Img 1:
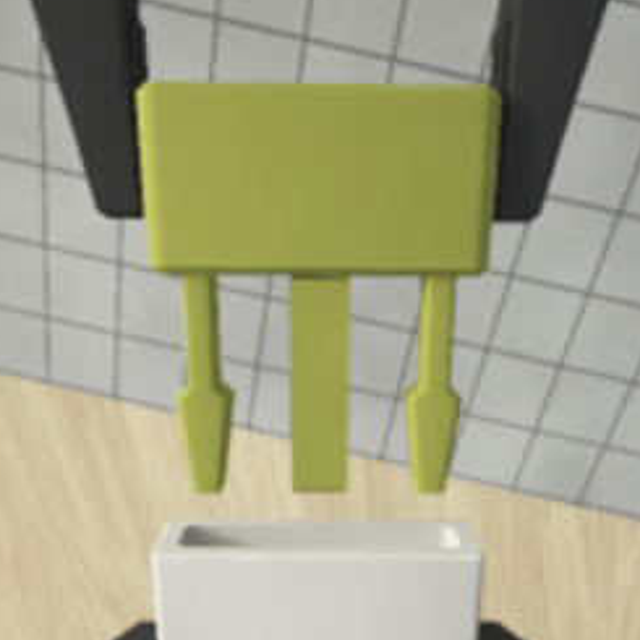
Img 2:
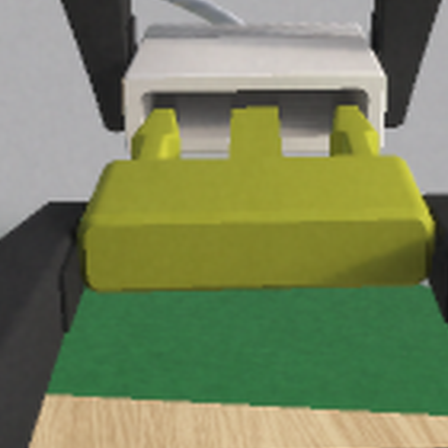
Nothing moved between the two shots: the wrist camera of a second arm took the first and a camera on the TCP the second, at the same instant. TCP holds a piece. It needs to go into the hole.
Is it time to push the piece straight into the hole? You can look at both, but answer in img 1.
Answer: Yes. It's lined up and straight, so slide it straight in.
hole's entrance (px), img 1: [319, 535]
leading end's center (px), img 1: [319, 485]
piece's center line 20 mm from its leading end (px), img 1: [319, 336]
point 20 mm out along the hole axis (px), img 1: [319, 394]
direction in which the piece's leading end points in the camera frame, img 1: [-0.01, 0.93, 0.36]
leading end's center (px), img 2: [255, 127]
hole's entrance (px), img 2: [255, 114]
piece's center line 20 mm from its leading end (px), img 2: [255, 169]
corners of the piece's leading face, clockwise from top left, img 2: [151, 108], [358, 105], [357, 145], [152, 149]
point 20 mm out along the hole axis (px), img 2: [255, 152]
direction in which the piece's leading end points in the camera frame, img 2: [-0.04, -0.25, 0.97]
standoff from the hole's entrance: 7.4 mm
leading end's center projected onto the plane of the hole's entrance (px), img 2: [255, 114]
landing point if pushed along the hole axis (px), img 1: [319, 535]
